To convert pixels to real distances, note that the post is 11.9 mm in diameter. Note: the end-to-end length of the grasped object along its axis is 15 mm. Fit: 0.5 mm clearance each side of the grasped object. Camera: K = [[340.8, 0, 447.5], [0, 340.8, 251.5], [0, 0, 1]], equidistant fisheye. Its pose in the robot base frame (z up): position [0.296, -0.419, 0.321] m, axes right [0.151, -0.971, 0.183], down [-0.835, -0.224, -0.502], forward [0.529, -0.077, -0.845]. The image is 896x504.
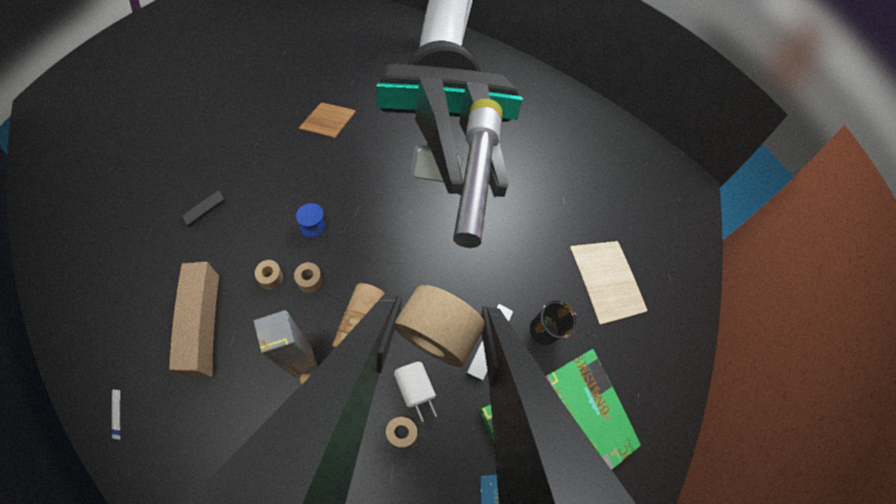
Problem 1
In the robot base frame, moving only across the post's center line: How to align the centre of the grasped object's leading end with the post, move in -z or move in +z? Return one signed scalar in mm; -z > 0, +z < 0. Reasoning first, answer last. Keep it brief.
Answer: Move right ≈ 2.2 mm, along [-0.01, -0.99, 0.14]
Move away from the camera ≈ 7.7 mm, along [0.04, -0.14, -0.99]
z: 2.2 × 0.14 + 7.7 × -0.99 = -7.3 mm
=> 7.3
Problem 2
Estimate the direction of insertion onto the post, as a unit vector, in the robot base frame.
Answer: [1.00, 0.00, 0.04]
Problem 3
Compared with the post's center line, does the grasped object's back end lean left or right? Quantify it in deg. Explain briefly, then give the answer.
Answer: Leading end at (450, 308)
10 mm back along its center line: (435, 333)
If it were straight, that would be at (445, 336)
The difference has a component of 10.5 px left
At about 3.02 px/mm, that's 10.5 / 3.02 = 3.5 mm
Its back end leans asin(3.5 / 10) = 20° that way, so its leading end points right
=> Left, 20 deg
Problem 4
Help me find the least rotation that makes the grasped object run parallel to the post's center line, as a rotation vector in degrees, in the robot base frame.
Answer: [-1, 4, 20]
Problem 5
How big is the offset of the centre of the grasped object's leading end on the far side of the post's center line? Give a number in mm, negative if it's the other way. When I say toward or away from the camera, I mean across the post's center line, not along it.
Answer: -7.7
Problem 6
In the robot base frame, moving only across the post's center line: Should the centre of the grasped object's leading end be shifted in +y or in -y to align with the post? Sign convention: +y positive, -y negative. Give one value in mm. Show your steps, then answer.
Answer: Move right ≈ 2.2 mm, along [-0.01, -0.99, 0.14]
Move away from the camera ≈ 7.7 mm, along [0.04, -0.14, -0.99]
y: 2.2 × -0.99 + 7.7 × -0.14 = -3.3 mm
=> -3.3
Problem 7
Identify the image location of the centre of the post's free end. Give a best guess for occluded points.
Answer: (467, 240)
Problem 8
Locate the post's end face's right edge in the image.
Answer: (481, 242)
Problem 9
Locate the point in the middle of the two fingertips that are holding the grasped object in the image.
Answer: (441, 308)
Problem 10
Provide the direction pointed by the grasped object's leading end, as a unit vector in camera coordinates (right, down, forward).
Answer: [0.49, -0.75, 0.44]
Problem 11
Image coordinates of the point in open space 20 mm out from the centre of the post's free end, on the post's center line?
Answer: (460, 284)
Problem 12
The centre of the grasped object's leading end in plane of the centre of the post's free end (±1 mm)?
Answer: No
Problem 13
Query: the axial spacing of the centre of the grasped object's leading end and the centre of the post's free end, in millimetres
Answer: 33.0 mm
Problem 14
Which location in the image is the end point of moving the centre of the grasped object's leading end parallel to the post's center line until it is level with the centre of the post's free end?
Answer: (463, 229)
